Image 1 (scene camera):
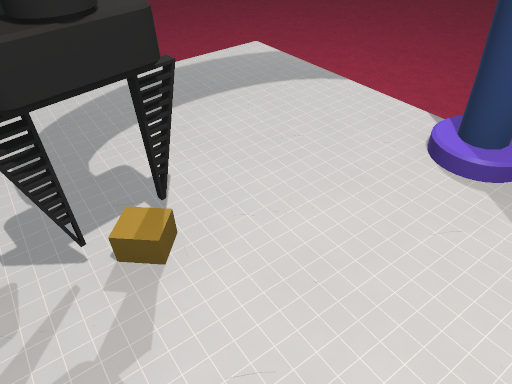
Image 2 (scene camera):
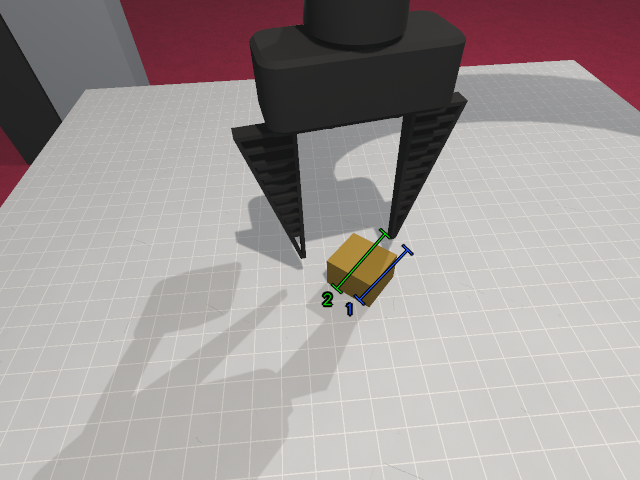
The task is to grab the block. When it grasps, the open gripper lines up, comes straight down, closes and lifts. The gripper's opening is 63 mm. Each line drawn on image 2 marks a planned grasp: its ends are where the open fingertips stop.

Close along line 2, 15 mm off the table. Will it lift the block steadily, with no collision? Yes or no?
Yes

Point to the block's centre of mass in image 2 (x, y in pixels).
(361, 269)
